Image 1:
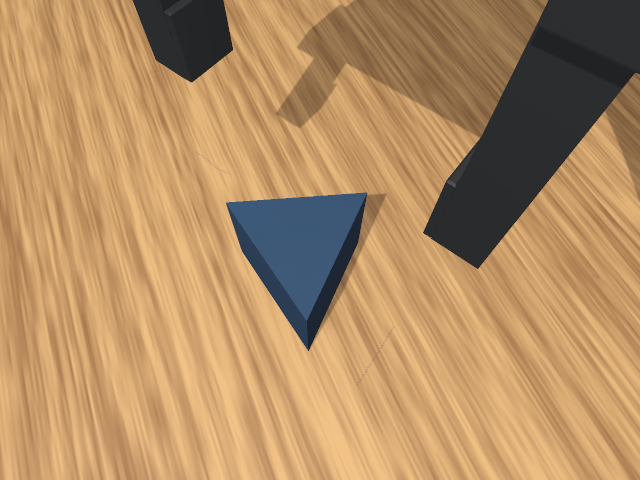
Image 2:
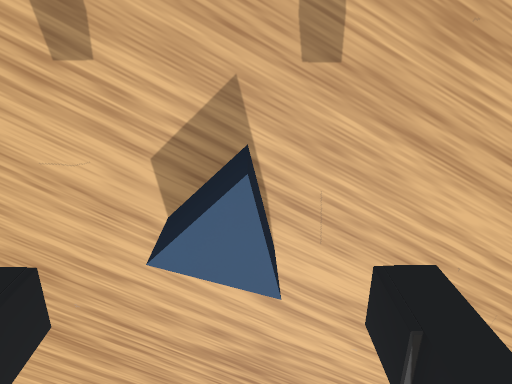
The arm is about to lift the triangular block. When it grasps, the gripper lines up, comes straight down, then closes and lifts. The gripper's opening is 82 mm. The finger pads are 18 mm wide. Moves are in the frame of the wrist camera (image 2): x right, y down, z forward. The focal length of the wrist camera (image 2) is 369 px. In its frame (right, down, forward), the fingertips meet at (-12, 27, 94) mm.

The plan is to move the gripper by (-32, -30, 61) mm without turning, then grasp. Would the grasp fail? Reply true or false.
true

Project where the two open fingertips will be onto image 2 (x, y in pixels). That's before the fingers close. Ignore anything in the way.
(51, 184) and (247, 184)

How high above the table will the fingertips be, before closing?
18 mm
